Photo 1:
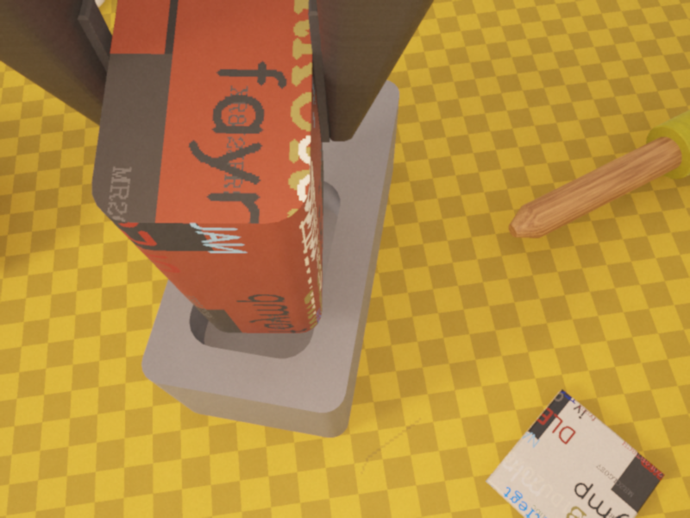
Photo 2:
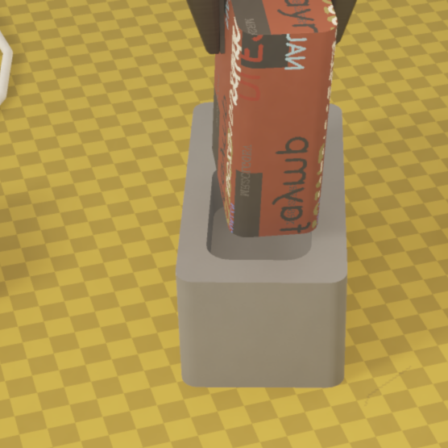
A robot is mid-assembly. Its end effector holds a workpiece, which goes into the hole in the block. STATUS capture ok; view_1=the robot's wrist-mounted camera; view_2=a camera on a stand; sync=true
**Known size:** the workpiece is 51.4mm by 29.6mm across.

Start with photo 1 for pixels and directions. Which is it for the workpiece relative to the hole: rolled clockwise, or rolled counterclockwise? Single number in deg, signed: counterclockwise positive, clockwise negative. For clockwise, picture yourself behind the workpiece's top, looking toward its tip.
10
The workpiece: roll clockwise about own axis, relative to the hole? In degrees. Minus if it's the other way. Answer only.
-10
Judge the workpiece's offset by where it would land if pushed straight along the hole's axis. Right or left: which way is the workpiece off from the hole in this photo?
It's off to the right.
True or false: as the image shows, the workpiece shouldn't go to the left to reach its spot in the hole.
False
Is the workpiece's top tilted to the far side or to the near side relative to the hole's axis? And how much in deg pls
Near side, 7°
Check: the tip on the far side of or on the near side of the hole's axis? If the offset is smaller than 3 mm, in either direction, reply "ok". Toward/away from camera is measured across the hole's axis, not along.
ok
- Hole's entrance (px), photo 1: [267, 258]
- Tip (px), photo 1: [268, 239]
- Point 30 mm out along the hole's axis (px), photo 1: [250, 205]
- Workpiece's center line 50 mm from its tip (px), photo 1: [240, 152]
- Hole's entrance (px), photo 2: [260, 209]
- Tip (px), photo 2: [263, 184]
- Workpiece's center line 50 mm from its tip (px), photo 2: [271, 62]
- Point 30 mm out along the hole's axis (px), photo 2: [259, 134]
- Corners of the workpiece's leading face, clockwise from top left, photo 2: [209, 138], [294, 133], [320, 232], [230, 238]
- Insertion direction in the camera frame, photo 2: [-0.02, 0.79, 0.62]
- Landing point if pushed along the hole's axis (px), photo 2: [264, 207]
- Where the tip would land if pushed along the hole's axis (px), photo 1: [273, 254]
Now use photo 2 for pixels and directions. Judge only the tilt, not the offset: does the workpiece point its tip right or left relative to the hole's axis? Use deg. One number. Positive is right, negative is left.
-3
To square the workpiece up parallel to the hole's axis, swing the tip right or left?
Right
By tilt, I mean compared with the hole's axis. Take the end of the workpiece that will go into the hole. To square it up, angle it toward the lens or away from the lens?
Toward the lens
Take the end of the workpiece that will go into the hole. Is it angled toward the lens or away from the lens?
Away from the lens
